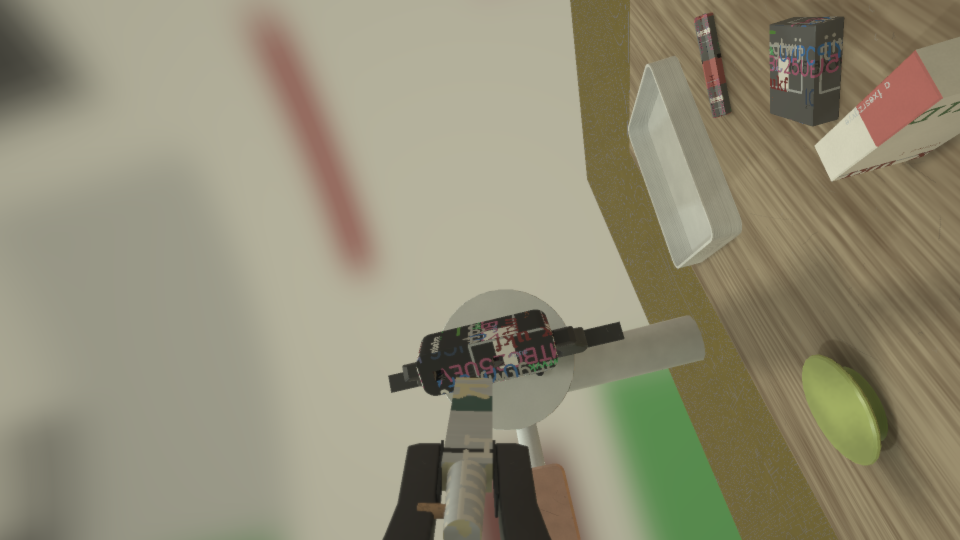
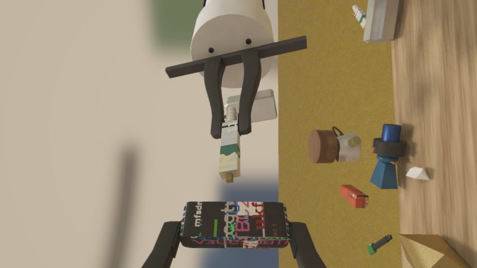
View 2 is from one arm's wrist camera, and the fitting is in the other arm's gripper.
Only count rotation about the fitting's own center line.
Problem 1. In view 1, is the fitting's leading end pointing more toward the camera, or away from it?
Away
